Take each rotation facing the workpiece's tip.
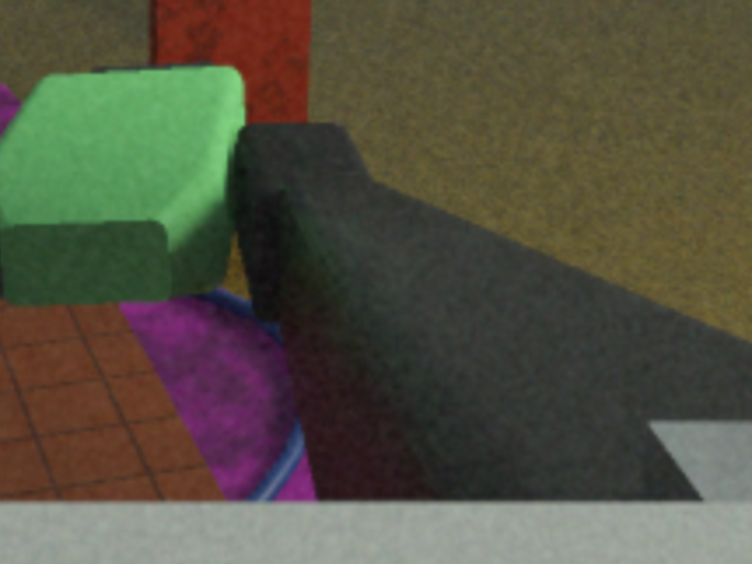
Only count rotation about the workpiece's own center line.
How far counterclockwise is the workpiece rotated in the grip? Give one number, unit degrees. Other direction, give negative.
-5

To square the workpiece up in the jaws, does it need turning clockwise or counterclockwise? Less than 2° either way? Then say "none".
counterclockwise

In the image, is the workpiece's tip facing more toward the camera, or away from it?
away
